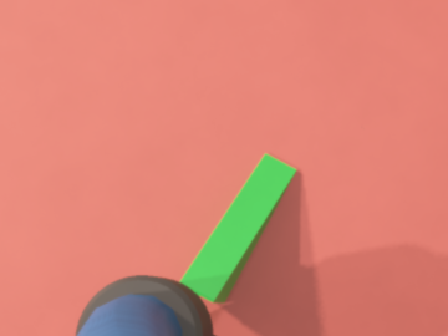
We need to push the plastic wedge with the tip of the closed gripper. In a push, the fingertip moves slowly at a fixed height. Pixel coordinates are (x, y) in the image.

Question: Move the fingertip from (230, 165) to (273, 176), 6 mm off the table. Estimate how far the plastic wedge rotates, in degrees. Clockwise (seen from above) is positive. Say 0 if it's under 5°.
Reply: 20
